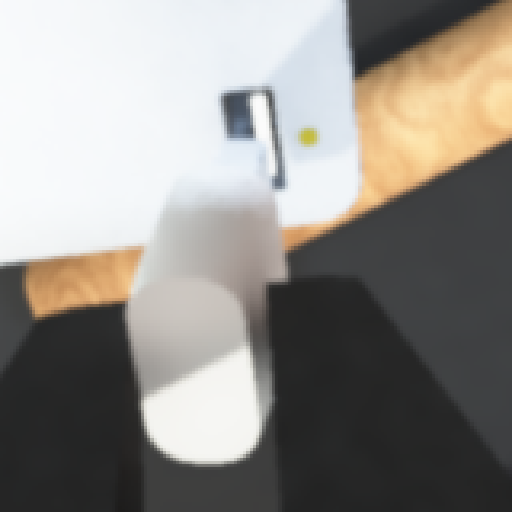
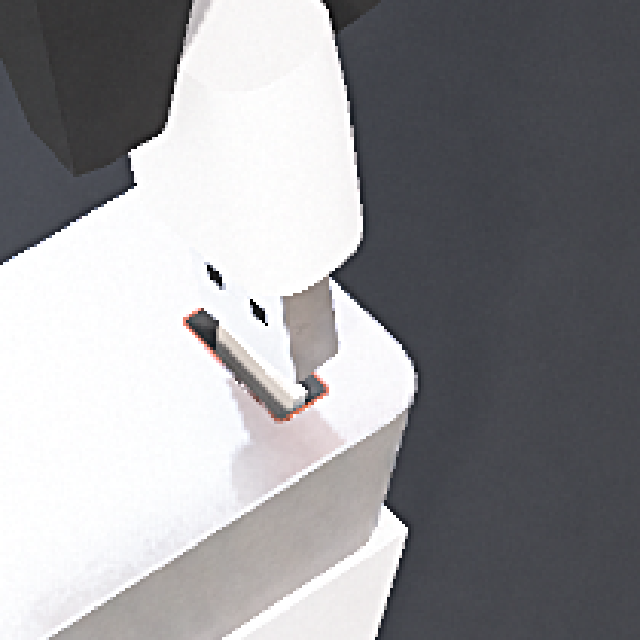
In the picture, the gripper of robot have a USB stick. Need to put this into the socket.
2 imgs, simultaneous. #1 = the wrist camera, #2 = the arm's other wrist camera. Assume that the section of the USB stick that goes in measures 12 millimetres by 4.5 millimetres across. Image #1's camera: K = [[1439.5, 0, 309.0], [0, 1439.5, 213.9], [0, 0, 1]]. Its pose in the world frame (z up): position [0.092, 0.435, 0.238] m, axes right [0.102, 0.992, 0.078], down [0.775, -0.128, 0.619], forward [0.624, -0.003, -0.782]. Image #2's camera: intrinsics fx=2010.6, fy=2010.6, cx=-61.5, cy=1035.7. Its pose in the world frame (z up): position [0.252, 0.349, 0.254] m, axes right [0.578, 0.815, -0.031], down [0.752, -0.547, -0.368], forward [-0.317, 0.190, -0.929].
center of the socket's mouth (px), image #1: (255, 142)
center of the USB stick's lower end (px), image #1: (250, 194)
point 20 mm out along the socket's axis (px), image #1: (266, 275)
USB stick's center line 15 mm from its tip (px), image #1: (225, 275)
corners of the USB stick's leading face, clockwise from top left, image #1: (220, 139), (267, 137), (280, 247), (235, 248)
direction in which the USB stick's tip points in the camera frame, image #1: [0.11, -0.48, 0.87]
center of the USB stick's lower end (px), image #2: (270, 329)
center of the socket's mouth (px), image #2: (255, 355)
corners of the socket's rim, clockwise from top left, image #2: (183, 321), (231, 292), (328, 390), (279, 421)
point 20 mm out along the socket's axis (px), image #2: (287, 164)
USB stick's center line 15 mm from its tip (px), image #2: (242, 181)
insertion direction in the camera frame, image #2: [0.03, 0.37, 0.93]
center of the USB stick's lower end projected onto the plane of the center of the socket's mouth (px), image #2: (261, 377)
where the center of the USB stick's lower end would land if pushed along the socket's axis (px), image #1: (248, 160)

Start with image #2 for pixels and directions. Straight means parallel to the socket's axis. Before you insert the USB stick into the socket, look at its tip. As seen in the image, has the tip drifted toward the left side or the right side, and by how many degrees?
The right side, 14 degrees

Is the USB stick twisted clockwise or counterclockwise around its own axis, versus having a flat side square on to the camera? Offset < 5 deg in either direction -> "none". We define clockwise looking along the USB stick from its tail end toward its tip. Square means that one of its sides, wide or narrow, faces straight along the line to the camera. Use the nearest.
counterclockwise

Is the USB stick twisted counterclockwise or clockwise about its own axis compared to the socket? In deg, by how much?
0 deg

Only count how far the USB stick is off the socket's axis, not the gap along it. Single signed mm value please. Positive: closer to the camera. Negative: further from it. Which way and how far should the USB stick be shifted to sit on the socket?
-2

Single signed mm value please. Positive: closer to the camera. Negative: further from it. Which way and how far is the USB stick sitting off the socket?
2
